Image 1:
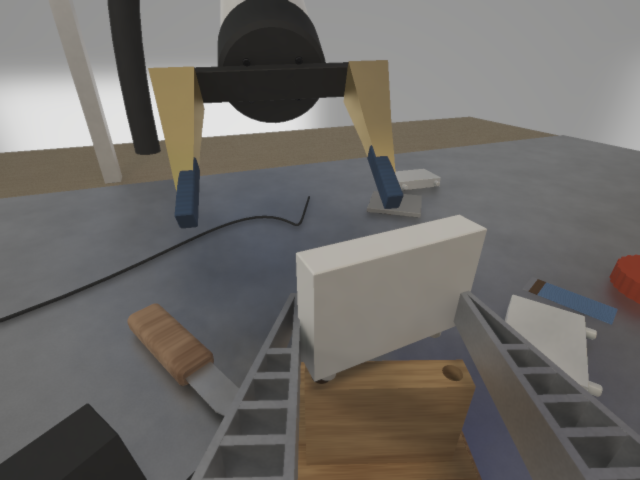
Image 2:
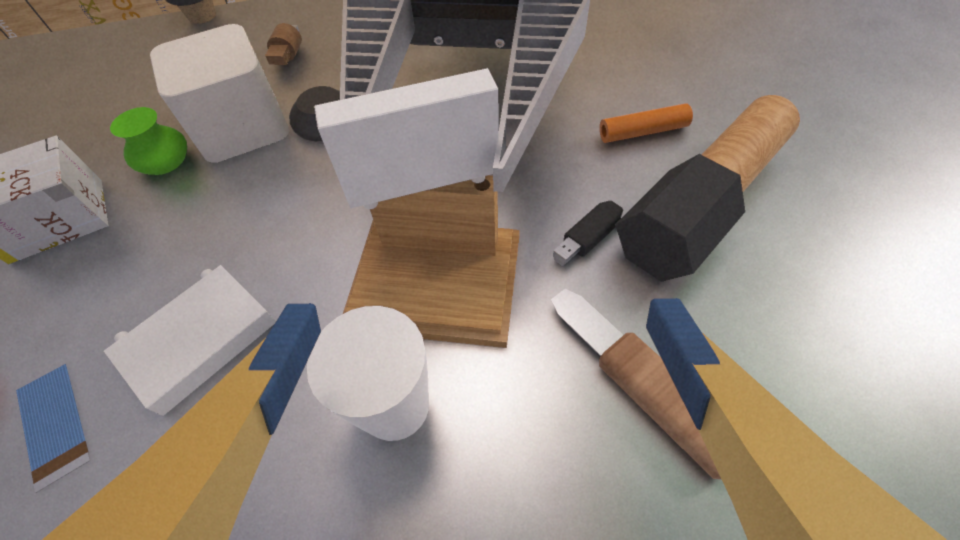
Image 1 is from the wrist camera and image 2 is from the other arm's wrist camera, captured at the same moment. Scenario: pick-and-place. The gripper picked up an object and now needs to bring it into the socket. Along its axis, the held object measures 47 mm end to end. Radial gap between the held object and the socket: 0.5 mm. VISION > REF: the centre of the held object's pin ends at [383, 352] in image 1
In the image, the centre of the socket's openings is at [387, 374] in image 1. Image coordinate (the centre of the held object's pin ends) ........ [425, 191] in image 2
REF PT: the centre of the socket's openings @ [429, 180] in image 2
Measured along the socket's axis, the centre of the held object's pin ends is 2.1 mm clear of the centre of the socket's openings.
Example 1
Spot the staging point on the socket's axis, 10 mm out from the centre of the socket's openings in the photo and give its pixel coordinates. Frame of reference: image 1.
[390, 353]

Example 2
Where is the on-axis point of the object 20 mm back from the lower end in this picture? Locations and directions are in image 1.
[388, 310]

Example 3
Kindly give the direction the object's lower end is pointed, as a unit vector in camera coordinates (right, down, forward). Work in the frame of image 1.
[0.00, 0.88, 0.48]

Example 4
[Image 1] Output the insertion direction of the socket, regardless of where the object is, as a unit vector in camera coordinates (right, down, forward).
[0.00, 0.88, 0.48]

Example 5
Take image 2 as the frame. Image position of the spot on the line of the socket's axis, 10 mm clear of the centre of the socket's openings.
[426, 164]

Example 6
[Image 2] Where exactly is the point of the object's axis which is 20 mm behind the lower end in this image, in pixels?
[418, 156]

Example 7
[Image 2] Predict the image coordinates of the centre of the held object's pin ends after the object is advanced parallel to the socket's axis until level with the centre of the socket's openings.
[425, 194]

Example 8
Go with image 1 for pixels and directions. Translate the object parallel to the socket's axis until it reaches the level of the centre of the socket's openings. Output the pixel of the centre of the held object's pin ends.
[382, 356]

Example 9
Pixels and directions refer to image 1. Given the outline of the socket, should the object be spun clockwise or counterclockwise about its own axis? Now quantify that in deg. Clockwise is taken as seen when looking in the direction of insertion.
23.9° clockwise

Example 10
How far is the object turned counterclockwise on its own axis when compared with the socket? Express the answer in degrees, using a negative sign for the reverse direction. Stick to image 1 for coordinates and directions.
23.9

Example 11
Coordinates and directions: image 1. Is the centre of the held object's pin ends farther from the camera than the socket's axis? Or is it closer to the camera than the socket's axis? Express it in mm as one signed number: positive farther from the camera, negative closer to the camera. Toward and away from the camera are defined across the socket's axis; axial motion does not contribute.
7.6

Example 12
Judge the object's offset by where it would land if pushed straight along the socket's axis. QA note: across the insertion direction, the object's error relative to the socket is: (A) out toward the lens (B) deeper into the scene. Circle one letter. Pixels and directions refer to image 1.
B

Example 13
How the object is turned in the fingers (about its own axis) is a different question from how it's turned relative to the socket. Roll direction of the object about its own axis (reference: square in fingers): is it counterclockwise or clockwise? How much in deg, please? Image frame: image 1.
23.9° counterclockwise
